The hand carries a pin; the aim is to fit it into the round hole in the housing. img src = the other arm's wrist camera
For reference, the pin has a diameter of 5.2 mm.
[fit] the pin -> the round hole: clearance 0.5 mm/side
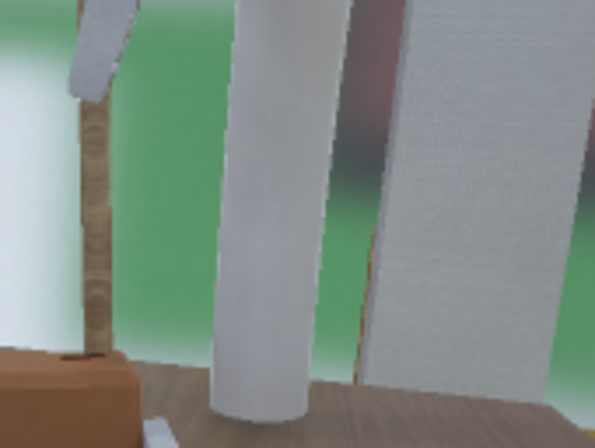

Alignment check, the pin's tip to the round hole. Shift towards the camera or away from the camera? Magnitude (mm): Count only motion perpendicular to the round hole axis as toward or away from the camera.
Unclear from this view: somewhere between 14.0 mm towards and 1.0 mm away. I'd look again from closer, or from another side.
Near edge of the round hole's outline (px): (77, 361)
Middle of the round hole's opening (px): (77, 357)
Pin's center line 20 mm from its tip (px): (96, 242)
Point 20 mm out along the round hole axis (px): (75, 244)
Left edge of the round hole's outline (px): (59, 357)
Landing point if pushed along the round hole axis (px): (98, 355)
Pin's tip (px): (98, 354)
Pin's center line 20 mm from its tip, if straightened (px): (97, 242)
